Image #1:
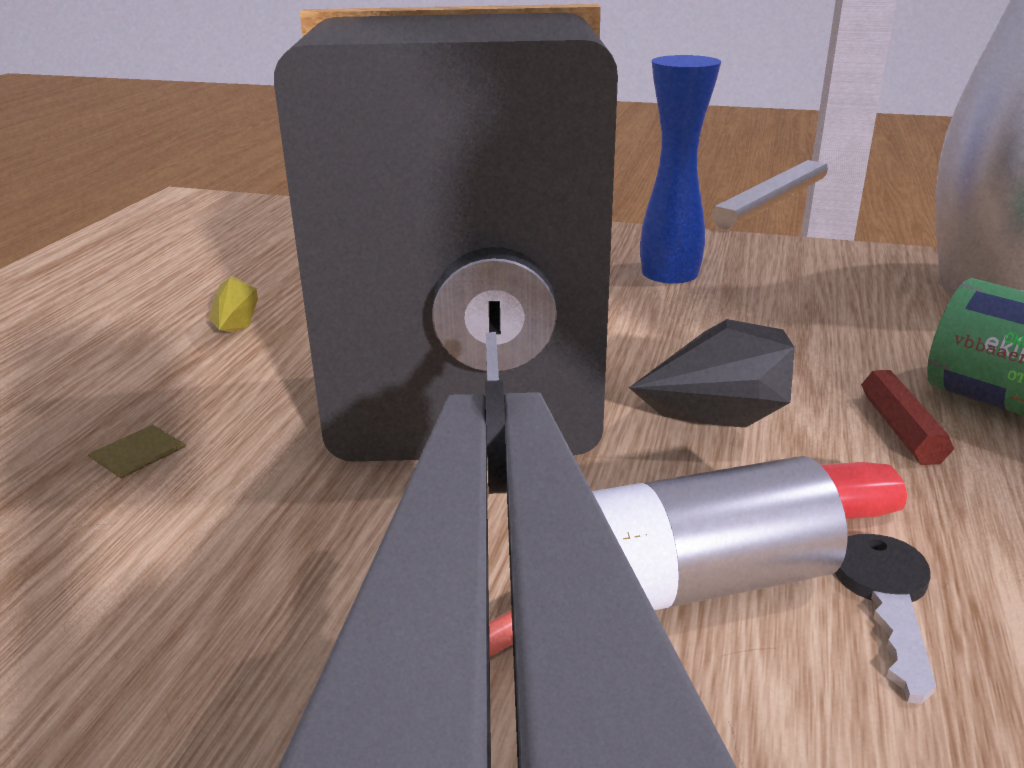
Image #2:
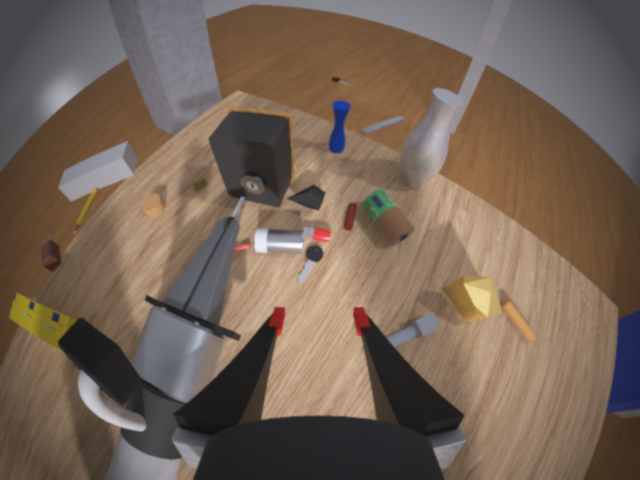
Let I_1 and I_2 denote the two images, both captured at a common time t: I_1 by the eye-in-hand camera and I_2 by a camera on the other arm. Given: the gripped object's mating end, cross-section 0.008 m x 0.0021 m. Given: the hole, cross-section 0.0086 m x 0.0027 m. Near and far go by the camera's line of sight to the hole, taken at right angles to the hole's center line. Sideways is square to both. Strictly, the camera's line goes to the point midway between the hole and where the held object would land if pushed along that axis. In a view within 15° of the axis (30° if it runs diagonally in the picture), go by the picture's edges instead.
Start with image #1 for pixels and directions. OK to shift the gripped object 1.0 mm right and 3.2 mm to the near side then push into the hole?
No. That move goes the wrong way. Shift the gripped object 1.0 mm right and 3.2 mm to the far side. Then slide it straight in.

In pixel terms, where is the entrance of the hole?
(494, 317)

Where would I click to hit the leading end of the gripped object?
(490, 343)

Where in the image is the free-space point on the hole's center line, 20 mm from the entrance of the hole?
(495, 357)

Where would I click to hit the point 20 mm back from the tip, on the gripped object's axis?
(493, 389)

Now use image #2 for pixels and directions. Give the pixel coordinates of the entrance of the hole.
(252, 185)

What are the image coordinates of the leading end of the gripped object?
(243, 197)

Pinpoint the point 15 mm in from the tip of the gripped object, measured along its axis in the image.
(238, 208)

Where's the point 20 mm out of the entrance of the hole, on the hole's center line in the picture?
(245, 199)

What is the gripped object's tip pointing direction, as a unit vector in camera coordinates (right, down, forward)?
[0.24, -0.85, 0.47]

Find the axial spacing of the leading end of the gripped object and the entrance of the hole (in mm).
19.6

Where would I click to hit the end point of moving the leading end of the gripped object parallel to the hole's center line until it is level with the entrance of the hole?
(251, 183)

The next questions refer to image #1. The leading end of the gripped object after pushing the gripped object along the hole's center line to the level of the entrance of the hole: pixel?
(490, 305)

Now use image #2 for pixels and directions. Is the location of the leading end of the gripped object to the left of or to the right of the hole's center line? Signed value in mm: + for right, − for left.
-2.3

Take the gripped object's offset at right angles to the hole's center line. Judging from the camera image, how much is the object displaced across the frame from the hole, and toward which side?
2.3 mm toward the left

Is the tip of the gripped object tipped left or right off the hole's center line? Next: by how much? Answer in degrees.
1° left
